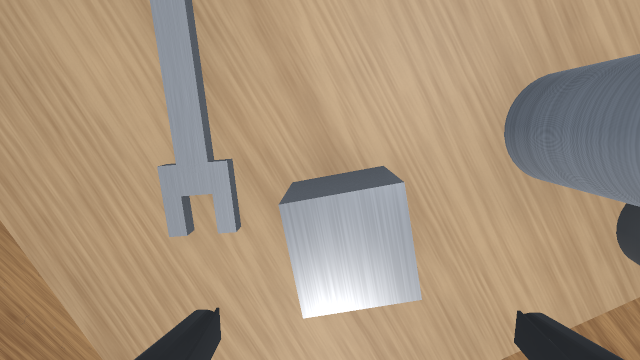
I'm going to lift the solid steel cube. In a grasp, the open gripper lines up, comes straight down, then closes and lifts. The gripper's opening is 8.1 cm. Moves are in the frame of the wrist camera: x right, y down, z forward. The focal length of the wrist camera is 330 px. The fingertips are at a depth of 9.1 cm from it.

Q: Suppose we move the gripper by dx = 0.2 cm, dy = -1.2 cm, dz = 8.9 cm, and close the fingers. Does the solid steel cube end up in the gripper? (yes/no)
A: yes

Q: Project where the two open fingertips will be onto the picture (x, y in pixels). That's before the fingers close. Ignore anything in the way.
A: (272, 230) and (421, 230)

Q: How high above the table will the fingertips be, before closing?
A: 1.3 cm

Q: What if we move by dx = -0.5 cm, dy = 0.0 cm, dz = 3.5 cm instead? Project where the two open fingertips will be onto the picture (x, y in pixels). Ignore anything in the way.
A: (233, 283) and (446, 285)

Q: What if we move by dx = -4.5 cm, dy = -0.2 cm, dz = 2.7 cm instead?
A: (118, 284) and (342, 286)

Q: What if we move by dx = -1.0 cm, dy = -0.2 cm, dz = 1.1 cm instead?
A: (199, 300) and (461, 302)

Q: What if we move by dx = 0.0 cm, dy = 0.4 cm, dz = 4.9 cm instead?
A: (254, 282) and (446, 283)

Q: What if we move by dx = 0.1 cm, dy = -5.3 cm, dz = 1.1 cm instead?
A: (234, 137) and (496, 136)
